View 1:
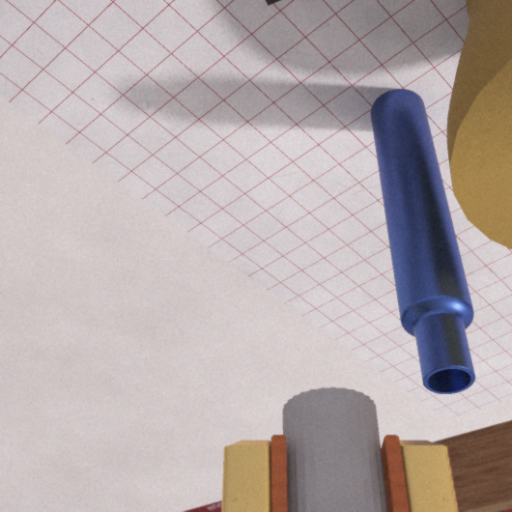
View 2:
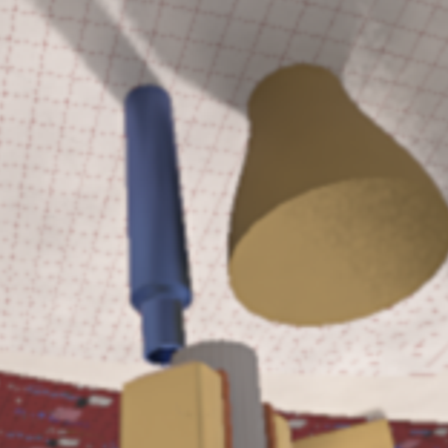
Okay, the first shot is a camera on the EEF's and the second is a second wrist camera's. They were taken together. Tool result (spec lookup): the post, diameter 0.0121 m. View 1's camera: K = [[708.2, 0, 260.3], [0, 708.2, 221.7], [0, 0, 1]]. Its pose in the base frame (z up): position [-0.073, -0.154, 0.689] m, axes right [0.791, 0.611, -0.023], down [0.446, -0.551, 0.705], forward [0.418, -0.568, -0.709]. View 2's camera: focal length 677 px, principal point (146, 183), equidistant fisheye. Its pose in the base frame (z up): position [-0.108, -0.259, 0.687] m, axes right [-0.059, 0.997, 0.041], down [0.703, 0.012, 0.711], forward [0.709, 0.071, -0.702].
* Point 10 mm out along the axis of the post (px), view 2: (167, 389)
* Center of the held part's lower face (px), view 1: (329, 409)
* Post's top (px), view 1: (449, 380)
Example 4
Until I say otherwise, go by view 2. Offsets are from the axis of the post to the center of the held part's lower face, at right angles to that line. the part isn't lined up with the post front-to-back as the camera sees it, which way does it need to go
back, away from the camera
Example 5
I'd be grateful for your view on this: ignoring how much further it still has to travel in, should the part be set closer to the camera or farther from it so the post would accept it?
farther
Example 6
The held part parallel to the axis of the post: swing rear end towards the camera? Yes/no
Yes
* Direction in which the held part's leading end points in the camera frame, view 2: [0.00, -0.75, 0.66]
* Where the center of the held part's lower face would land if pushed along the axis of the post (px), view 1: (323, 297)
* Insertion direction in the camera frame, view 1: [0.02, -0.70, 0.71]
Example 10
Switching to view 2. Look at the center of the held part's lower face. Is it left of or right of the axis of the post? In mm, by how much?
Right, 11 mm
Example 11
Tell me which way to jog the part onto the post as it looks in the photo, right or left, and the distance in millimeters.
Left, 11 millimeters
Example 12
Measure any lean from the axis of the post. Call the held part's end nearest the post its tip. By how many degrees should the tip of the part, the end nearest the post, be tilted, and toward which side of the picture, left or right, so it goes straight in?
3° to the left
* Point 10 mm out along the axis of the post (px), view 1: (456, 419)
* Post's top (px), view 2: (165, 356)
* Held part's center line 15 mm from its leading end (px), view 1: (334, 494)
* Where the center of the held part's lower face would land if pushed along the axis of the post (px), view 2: (202, 255)
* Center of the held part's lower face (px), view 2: (214, 359)
